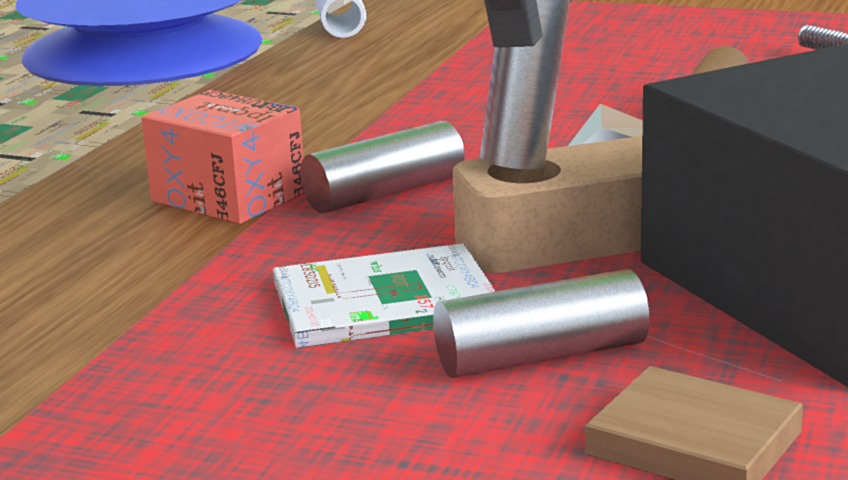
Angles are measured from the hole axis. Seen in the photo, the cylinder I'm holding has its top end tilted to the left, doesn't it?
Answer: No

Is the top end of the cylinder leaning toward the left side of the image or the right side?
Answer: Right side

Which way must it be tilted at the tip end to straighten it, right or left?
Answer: right

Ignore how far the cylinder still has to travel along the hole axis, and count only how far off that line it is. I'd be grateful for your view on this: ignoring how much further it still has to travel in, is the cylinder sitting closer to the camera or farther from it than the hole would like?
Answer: farther

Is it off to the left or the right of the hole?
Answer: left

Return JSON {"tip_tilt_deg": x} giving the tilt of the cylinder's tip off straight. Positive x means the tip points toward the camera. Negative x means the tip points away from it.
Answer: {"tip_tilt_deg": 6}
